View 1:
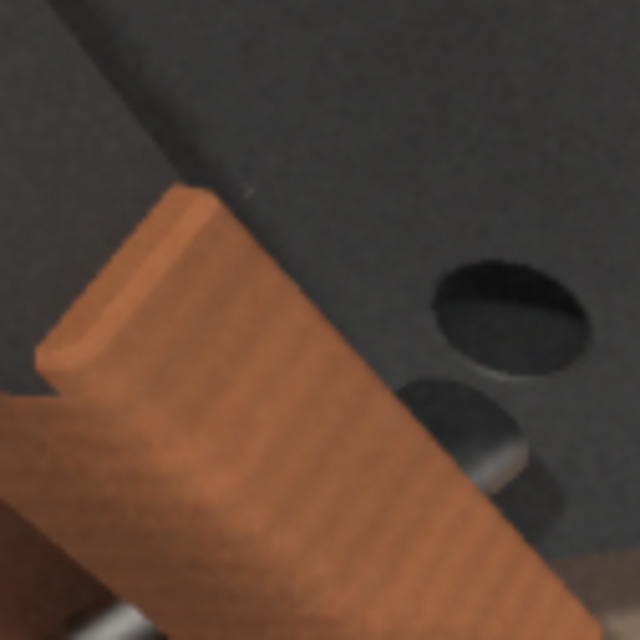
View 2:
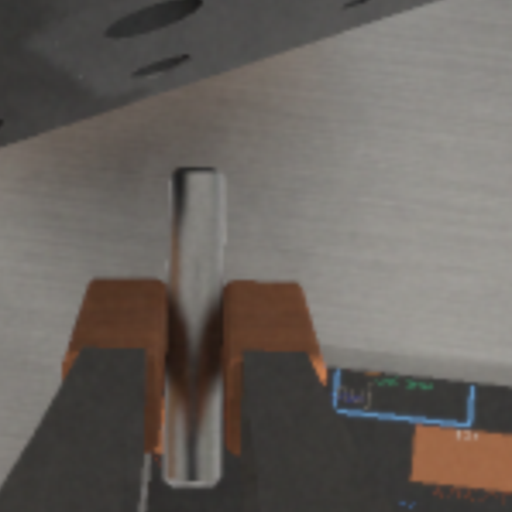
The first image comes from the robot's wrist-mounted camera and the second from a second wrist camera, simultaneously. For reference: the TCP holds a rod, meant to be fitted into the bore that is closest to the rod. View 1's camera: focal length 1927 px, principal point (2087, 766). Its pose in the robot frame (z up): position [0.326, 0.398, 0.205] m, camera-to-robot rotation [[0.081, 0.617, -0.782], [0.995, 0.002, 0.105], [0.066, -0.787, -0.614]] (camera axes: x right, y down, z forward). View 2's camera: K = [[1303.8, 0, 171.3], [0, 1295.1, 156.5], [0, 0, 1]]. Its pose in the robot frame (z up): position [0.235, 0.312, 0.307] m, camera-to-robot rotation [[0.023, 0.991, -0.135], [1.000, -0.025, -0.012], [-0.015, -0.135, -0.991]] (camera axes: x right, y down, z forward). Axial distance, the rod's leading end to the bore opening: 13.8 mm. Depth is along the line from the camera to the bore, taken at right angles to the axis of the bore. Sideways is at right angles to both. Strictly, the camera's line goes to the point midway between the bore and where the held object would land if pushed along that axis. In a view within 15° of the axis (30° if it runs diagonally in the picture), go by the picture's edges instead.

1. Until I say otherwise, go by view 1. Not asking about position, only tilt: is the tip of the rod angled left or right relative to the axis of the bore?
Right

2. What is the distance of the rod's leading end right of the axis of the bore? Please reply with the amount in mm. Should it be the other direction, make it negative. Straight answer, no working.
0.4

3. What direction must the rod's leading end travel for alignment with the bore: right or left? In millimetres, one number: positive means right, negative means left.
-0.4

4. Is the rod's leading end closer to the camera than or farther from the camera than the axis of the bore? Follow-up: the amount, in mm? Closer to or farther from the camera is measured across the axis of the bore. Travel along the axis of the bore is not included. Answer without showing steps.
Farther, 0.1 mm
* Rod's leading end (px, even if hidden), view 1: (469, 424)
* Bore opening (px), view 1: (510, 322)
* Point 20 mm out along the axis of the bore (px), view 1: (438, 469)
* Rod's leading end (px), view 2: (197, 169)
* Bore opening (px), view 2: (160, 68)
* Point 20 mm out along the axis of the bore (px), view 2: (211, 215)
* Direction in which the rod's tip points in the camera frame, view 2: [0.02, -0.99, 0.14]
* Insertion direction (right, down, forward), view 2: [-0.32, -0.94, 0.13]
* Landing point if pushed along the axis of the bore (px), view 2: (161, 68)
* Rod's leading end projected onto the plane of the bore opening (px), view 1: (517, 326)

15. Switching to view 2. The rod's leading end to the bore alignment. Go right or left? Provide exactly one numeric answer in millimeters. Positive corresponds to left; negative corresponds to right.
0.2
